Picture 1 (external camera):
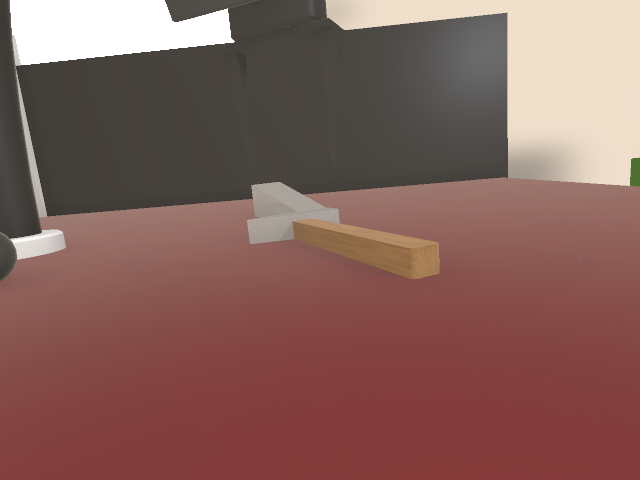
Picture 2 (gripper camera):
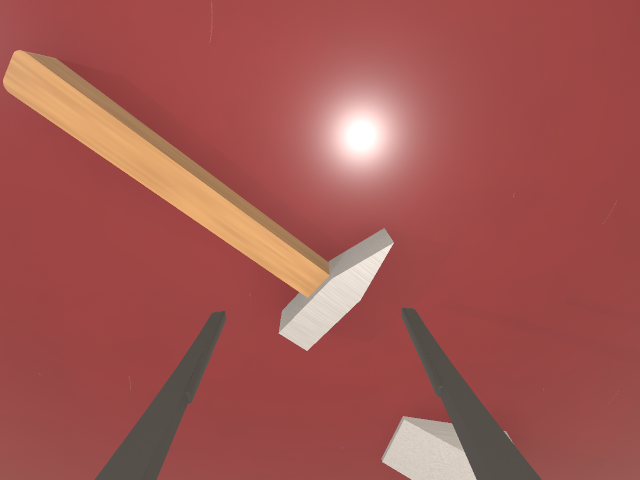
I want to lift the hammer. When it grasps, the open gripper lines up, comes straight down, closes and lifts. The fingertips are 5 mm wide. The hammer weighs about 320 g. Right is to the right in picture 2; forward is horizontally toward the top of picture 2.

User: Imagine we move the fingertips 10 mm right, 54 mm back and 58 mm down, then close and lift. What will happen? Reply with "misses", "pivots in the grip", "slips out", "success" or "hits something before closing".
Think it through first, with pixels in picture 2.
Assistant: Open fingertips: (273, 326) and (383, 324)
Their height above the table: 6 mm
Way in: clear.
The fingers overlap it by 17 mm from their tips.
They meet a corner or a slope.
That's too steep for friction to hold.
Answer: slips out
